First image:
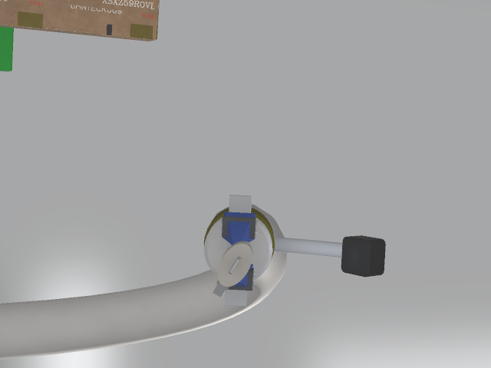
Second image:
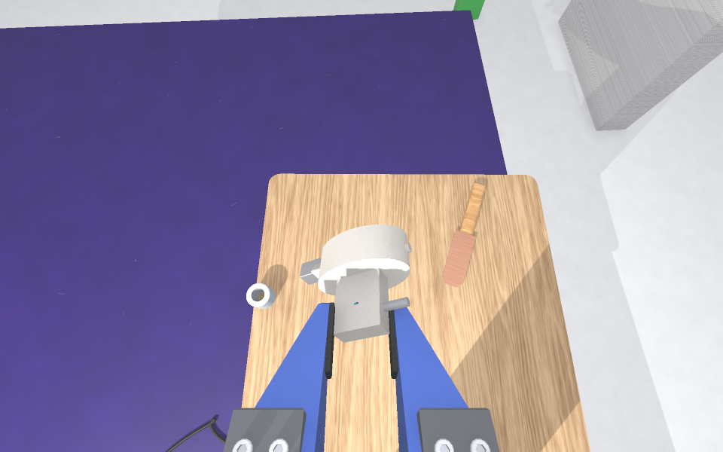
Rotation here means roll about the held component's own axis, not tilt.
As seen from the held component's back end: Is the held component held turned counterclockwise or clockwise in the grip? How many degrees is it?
Counterclockwise, 28°

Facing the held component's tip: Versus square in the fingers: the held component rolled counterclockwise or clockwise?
Clockwise

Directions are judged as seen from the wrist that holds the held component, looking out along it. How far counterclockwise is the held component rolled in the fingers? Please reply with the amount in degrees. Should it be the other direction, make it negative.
+28

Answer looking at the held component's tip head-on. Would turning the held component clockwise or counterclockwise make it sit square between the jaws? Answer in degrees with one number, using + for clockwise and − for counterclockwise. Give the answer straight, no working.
-28
